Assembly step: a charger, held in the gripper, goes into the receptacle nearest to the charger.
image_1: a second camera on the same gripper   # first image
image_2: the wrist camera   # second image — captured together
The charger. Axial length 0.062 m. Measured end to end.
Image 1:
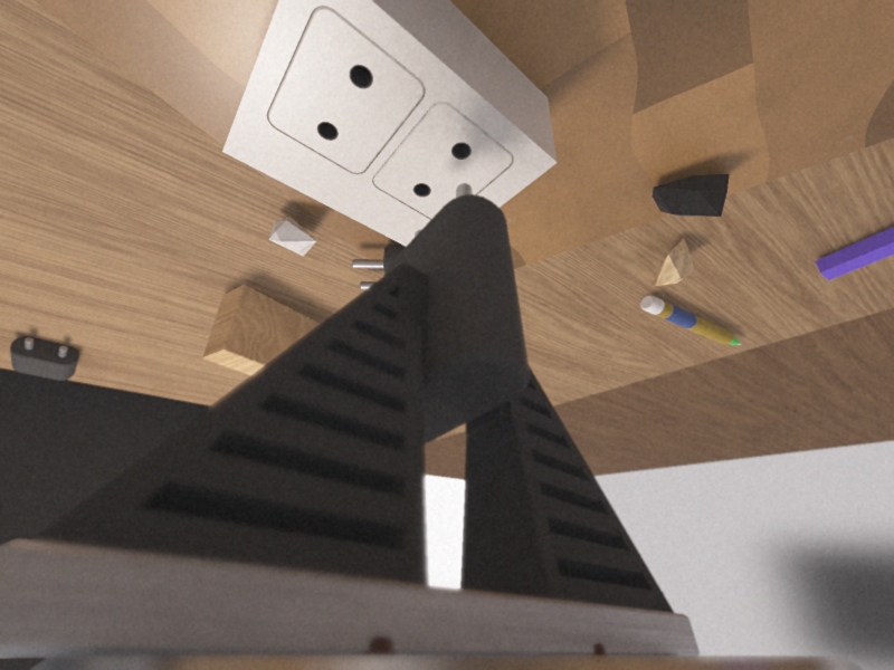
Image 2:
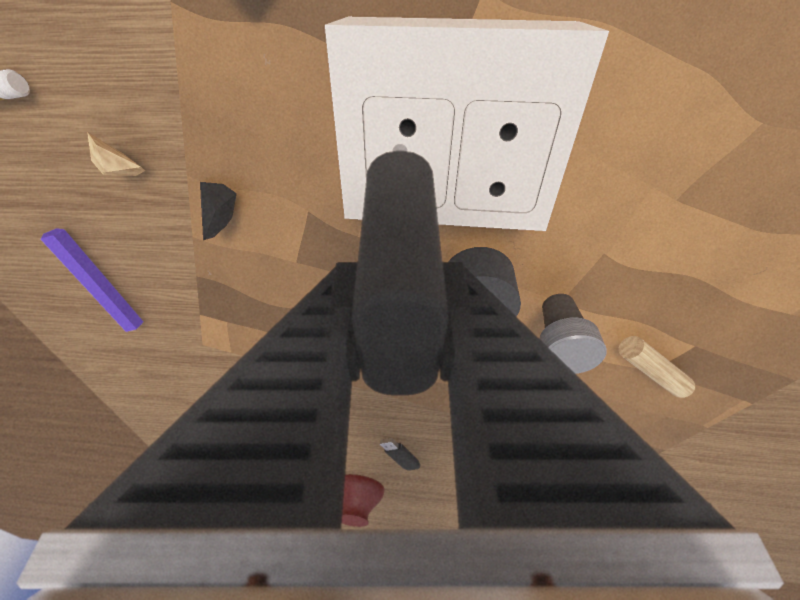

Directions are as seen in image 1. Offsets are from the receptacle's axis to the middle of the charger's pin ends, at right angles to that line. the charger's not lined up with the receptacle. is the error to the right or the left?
to the right
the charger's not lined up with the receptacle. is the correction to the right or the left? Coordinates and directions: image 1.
to the left
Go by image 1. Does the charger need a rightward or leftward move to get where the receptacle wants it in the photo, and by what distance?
Leftward, 0.9 mm
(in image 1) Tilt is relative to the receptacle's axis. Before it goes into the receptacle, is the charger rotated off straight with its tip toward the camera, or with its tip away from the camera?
It's rotated with its tip away from the camera.
